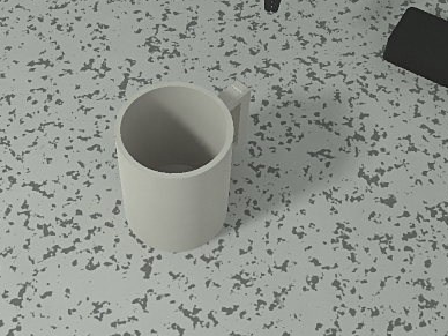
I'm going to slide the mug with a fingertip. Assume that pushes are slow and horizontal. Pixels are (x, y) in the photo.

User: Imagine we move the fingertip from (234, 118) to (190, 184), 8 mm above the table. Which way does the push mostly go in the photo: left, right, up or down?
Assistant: down

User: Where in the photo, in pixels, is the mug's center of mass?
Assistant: (182, 169)

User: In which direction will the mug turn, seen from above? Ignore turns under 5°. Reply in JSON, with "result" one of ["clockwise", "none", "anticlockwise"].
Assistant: {"result": "none"}
